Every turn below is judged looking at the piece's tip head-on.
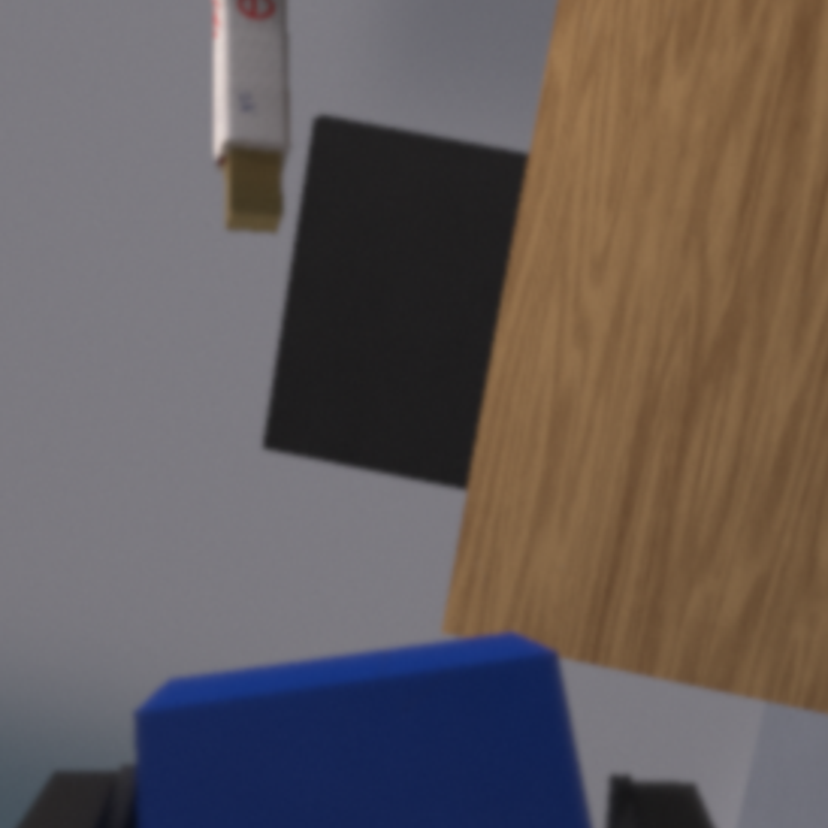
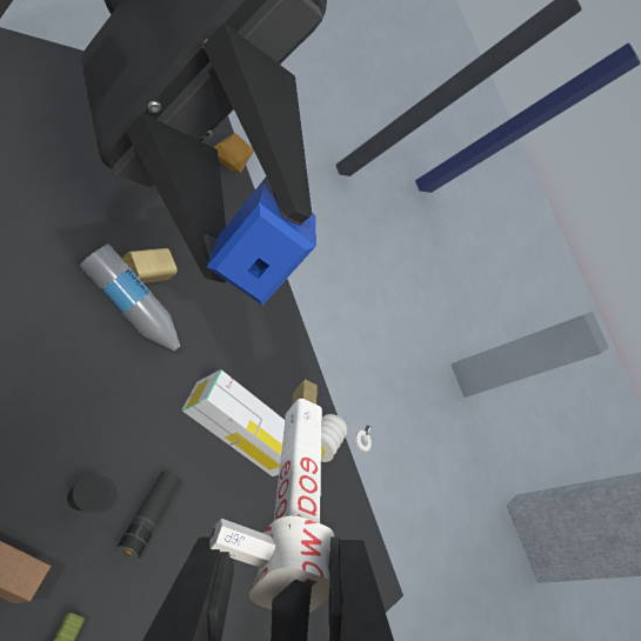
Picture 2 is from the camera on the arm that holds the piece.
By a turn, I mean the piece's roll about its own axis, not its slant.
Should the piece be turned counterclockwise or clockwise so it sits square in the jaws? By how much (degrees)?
30 degrees clockwise

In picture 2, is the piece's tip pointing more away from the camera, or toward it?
away
